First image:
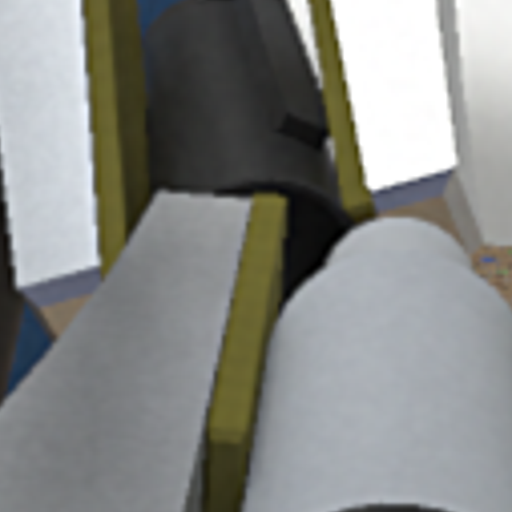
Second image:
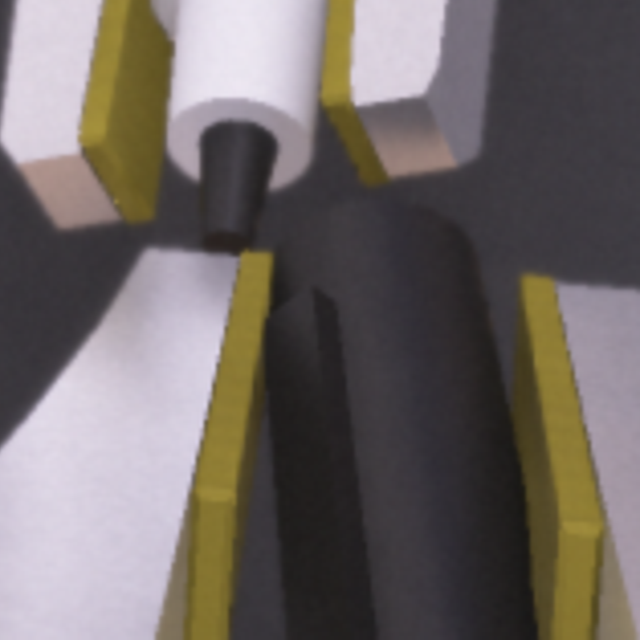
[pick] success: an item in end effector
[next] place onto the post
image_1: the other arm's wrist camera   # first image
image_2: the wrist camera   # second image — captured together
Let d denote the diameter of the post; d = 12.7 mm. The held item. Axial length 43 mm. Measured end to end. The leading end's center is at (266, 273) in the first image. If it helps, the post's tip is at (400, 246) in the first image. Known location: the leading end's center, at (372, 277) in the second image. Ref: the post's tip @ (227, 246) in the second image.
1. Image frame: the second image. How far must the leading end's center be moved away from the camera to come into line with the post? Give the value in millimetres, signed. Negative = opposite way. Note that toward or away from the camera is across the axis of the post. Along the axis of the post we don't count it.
+0.5
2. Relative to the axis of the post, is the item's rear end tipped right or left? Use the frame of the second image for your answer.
right
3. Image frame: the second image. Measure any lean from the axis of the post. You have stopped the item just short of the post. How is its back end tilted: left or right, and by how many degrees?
Right, 8°
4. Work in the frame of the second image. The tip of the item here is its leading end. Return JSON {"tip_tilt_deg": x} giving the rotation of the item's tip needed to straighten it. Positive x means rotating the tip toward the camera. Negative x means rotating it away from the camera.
{"tip_tilt_deg": 8}
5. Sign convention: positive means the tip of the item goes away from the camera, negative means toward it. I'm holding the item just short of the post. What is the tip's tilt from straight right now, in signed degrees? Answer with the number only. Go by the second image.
8
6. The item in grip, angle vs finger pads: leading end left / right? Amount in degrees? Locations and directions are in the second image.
left, 8°
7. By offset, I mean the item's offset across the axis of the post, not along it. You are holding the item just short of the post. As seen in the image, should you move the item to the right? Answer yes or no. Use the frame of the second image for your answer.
No
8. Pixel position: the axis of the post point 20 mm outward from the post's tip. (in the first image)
(400, 162)
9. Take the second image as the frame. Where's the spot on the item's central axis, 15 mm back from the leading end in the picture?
(395, 444)
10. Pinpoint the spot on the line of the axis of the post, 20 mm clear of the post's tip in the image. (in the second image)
(198, 494)
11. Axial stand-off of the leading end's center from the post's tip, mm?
1.7 mm
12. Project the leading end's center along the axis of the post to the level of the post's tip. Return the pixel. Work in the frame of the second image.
(373, 257)
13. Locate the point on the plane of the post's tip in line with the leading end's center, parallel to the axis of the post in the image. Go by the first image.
(264, 282)
